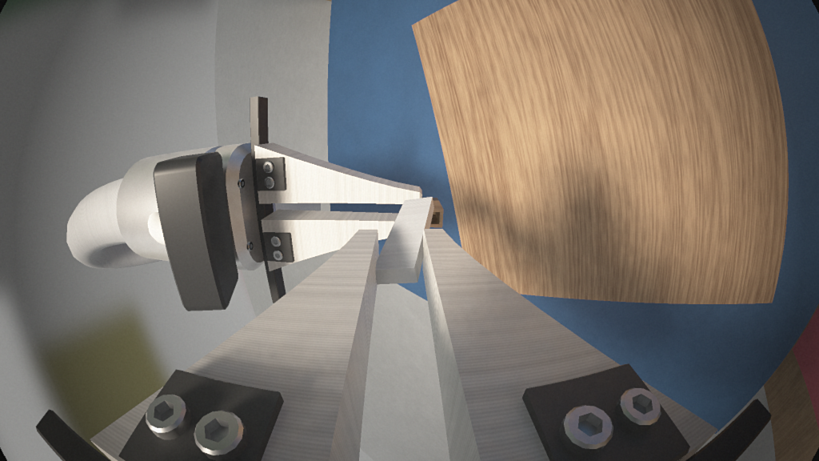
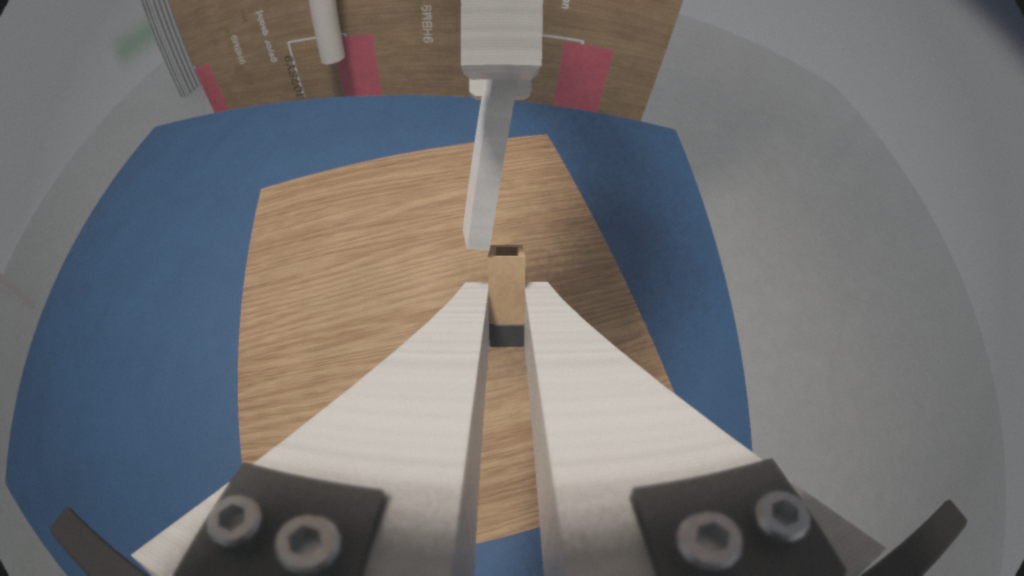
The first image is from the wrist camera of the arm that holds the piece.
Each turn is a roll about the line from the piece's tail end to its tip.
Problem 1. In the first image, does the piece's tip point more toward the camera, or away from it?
away
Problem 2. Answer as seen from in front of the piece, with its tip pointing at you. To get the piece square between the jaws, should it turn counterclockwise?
yes
